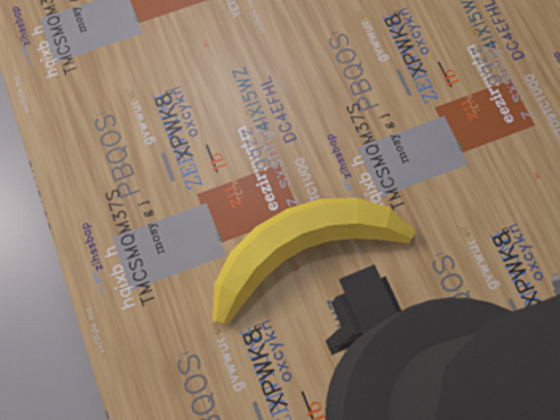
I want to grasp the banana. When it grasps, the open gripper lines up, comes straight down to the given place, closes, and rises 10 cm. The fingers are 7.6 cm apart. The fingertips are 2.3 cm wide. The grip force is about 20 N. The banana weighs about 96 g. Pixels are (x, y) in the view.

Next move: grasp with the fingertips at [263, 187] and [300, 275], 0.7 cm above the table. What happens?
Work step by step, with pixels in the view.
Way in: clear.
The fingers overlap it by 2.3 cm from their tips.
Width at the pads: 3.6 cm
Once gripped, the pads press on it head-on.
Weight: about 96 g
Center of mass: [301, 240], 1.1 cm horizontally from the middle of where it's gripped
The pads can hold that.
Answer: It's held firmly, and lifts cleanly.
